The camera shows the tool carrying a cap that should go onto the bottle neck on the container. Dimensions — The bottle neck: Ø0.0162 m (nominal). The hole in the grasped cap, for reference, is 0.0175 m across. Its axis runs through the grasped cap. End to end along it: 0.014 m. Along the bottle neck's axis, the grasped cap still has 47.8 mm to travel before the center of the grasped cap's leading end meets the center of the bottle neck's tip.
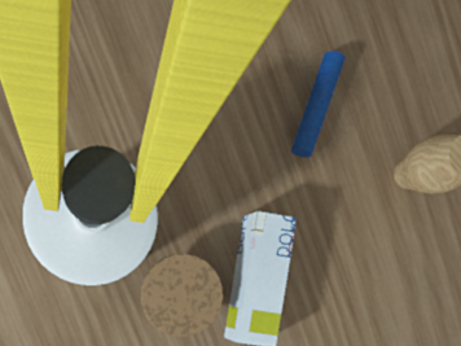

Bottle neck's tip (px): (92, 212)
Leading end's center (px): (96, 190)
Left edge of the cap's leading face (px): (62, 190)
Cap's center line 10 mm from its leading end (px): (98, 185)
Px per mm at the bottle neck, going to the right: 2.4
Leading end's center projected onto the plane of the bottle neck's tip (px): (91, 211)
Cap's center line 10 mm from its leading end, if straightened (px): (97, 184)
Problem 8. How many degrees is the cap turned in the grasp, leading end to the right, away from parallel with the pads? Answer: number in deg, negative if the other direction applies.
-2
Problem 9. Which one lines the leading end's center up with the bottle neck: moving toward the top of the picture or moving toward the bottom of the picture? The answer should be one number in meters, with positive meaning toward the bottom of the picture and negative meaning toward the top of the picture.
0.0001
